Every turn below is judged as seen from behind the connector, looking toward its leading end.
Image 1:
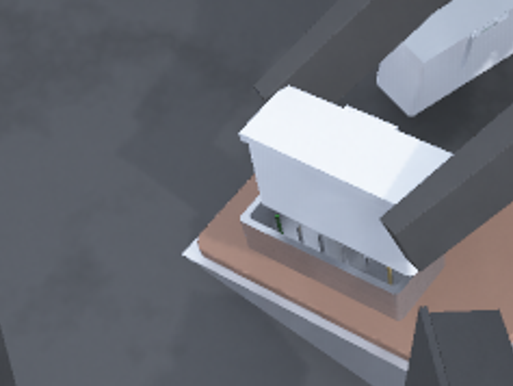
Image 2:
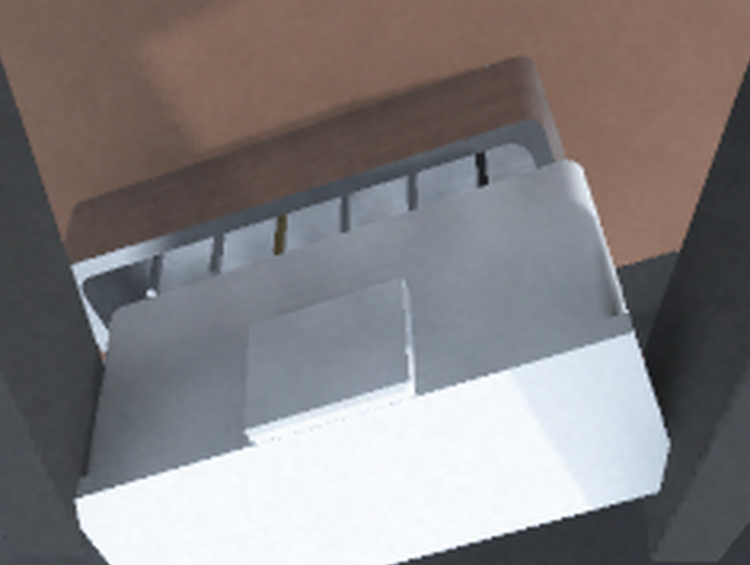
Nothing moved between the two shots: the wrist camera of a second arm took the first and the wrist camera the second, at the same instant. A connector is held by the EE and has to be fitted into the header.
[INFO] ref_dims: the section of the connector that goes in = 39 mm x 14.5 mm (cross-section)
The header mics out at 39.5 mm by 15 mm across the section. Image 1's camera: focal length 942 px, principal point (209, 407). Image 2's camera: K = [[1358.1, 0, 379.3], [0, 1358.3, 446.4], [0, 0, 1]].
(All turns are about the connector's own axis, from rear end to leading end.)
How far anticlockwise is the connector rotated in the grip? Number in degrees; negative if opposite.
22
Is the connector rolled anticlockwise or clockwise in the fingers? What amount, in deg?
Anticlockwise, 22 degrees
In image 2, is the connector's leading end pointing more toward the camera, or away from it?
Away
